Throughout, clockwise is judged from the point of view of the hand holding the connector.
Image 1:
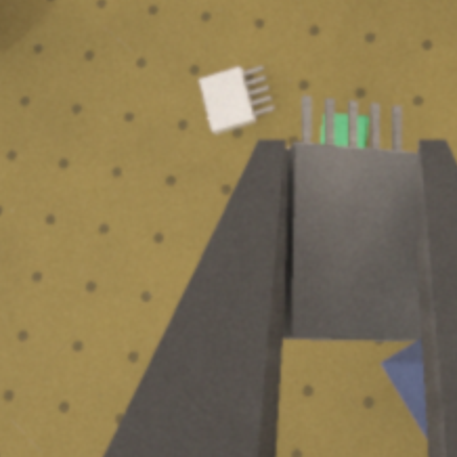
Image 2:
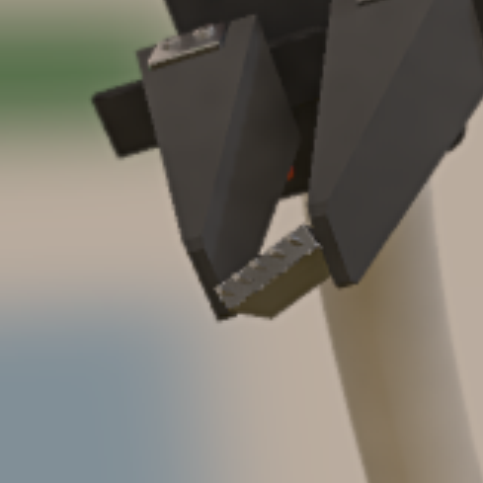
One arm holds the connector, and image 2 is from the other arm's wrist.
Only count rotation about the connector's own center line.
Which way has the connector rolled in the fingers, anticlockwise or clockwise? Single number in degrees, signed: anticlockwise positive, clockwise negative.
-20
